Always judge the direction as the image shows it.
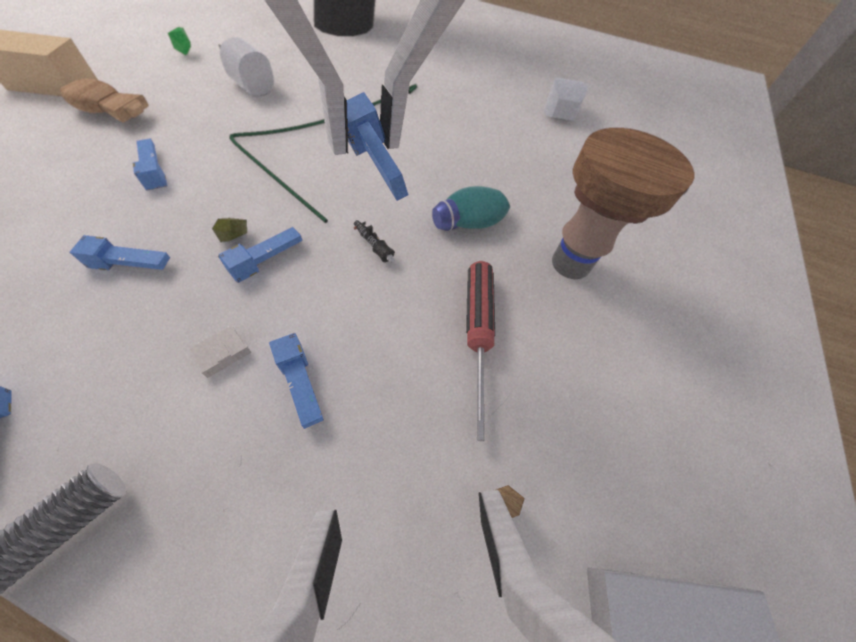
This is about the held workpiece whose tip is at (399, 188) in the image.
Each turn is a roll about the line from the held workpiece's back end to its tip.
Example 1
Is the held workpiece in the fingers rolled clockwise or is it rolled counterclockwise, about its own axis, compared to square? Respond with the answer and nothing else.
Counterclockwise
